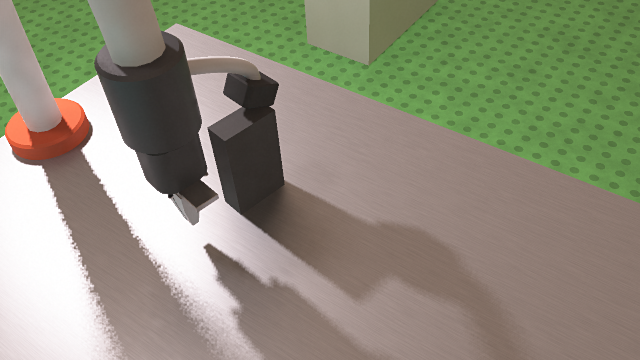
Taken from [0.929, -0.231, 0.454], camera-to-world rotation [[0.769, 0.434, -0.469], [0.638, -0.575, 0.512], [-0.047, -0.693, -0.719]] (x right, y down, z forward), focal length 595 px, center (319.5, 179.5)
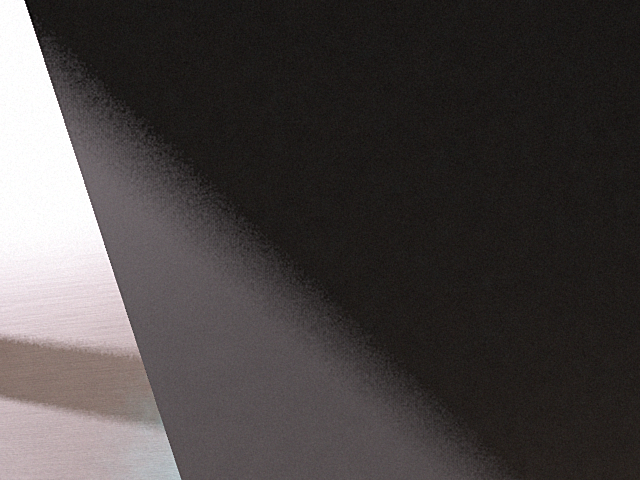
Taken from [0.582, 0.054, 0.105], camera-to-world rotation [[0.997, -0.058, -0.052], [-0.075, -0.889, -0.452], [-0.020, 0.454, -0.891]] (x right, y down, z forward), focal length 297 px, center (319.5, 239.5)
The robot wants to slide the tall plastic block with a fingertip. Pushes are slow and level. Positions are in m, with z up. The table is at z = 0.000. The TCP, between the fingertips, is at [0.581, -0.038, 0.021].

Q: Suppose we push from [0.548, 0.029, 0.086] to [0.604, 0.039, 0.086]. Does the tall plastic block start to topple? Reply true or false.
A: true
